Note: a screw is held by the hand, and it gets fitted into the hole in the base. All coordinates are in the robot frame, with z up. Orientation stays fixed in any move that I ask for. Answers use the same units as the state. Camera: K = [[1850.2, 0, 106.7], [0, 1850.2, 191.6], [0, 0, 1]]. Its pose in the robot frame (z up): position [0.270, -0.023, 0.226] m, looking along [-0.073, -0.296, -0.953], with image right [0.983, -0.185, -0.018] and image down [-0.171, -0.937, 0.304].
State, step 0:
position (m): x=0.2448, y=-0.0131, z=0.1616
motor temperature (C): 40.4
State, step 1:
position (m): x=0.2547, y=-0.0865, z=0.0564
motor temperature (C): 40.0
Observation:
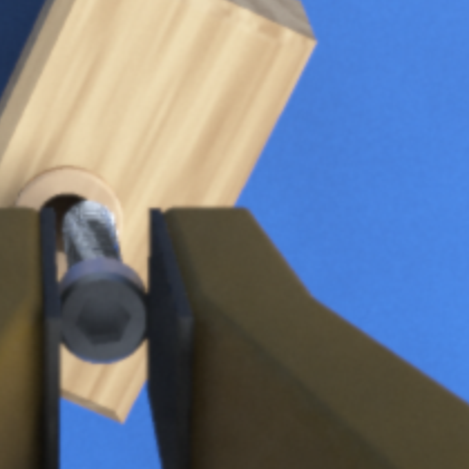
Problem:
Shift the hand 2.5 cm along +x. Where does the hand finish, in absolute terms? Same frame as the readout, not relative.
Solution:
x=0.2797, y=-0.0865, z=0.0564

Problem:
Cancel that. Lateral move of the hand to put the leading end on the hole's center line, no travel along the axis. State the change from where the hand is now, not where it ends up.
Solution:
x=-0.0025, y=0.0002, z=0.0000

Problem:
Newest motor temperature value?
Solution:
40.0 C
